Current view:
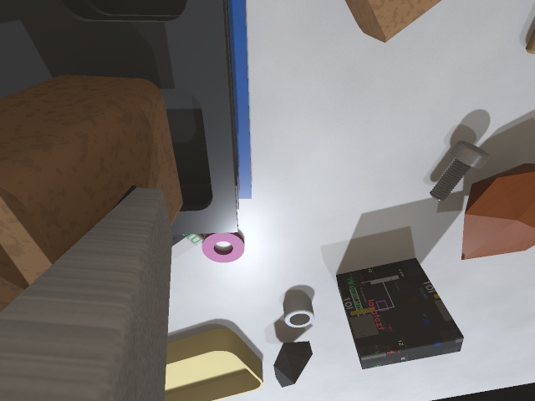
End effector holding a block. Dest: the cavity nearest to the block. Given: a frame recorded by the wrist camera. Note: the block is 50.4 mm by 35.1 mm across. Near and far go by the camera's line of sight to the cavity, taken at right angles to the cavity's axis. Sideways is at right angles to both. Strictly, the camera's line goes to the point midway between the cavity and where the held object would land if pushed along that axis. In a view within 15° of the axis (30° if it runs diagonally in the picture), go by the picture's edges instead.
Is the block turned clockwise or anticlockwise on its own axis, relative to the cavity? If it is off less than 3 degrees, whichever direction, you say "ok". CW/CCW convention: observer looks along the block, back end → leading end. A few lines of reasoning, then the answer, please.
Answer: Across its leading end, its midline runs from (103, 76) to (141, 209)
Matched to the cavity, that would run from (102, 76) to (142, 209)
So it's rolled about 1° clockwise
=> ok
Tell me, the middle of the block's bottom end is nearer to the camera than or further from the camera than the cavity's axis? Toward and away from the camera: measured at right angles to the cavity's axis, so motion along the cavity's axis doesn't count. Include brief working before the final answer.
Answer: Leading end at (124, 152), cavity at (158, 158)
Gap along the axis ≈ 13.6 mm
Pushed straight in, it lands at (136, 135)
Its miss has a component of 9.0 px nearer to the camera
Scale that way ≈ 2.16 px/mm
Offset = 9.0 / 2.16 = 4.2 mm
=> nearer
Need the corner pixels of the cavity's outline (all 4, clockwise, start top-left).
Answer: (83, 89), (199, 88), (214, 210), (126, 212)
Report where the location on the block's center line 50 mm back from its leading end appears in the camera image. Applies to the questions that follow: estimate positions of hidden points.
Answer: (13, 258)
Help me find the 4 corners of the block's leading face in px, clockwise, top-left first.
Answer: (46, 73), (160, 79), (185, 212), (98, 206)
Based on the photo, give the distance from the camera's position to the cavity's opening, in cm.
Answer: 13.2 cm
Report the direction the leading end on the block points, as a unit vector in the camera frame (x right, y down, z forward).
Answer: [0.07, -0.58, 0.81]
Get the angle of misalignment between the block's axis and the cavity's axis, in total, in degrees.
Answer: 8 degrees
